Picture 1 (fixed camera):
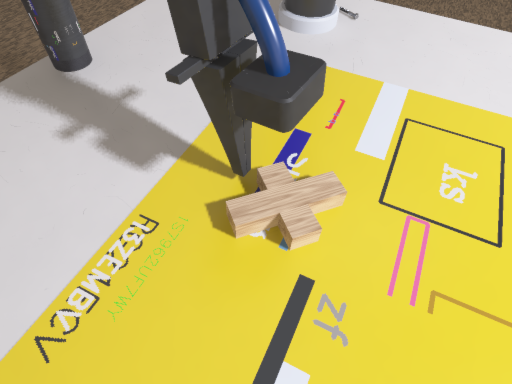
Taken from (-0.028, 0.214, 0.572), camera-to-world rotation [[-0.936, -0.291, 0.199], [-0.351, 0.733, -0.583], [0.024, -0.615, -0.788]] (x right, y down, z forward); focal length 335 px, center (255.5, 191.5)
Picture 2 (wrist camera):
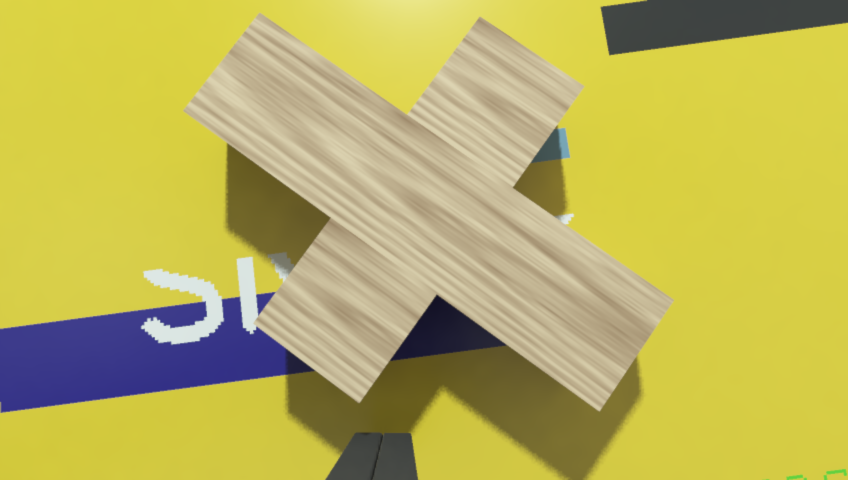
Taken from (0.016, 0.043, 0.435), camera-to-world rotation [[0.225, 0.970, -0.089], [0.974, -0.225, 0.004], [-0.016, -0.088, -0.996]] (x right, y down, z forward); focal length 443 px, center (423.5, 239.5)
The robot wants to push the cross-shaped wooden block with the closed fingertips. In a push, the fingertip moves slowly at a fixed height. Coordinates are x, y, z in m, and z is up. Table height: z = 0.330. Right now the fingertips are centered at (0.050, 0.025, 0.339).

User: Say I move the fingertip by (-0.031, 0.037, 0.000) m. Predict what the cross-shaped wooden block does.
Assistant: It slides, and turns counterclockwise by about 20° (seen from above).

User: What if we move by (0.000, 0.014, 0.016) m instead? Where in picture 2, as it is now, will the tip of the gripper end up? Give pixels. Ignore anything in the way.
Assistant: (450, 474)
